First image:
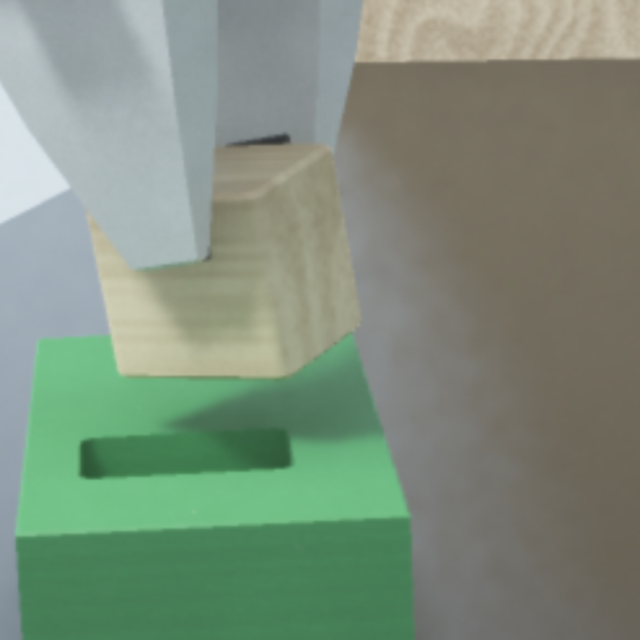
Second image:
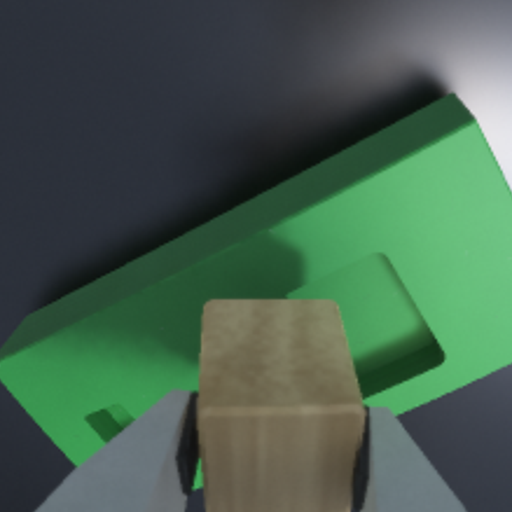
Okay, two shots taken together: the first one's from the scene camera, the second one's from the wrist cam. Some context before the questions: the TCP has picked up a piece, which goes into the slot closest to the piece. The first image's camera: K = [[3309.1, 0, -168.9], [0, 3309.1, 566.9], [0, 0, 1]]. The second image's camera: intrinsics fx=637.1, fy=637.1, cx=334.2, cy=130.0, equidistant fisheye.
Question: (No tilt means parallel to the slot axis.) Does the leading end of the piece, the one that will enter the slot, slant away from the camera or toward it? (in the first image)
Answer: away
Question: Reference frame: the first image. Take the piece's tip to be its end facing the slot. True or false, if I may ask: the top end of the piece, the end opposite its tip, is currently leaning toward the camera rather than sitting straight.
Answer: True
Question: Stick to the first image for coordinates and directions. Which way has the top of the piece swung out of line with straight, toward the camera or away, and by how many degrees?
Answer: Toward the camera, 5°
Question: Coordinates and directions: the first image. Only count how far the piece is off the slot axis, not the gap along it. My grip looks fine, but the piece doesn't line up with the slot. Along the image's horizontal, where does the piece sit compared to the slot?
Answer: To the right of it.
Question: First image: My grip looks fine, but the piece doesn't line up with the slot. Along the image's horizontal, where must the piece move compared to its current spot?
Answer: To the left of it.
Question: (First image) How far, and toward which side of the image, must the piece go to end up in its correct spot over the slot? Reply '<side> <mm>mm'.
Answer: left 9.8mm
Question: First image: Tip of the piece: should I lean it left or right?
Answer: Left.
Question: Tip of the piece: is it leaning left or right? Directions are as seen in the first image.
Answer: Right.
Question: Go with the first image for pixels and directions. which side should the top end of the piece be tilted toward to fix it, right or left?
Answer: right
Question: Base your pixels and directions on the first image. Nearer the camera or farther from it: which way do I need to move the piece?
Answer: Nearer the camera.
